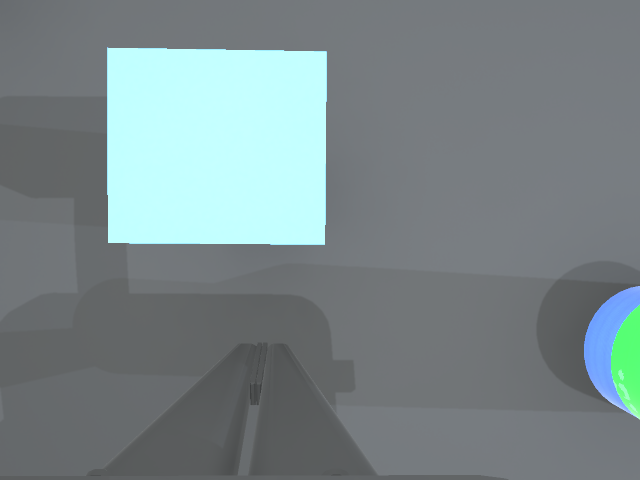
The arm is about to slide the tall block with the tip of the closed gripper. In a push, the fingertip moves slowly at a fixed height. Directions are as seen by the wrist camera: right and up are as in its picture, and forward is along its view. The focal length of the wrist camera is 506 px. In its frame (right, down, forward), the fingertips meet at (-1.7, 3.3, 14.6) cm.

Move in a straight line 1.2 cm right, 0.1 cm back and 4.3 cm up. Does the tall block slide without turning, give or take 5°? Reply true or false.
false

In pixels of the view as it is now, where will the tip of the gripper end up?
(304, 204)

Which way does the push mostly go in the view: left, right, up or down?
up

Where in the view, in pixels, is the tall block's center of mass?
(253, 179)
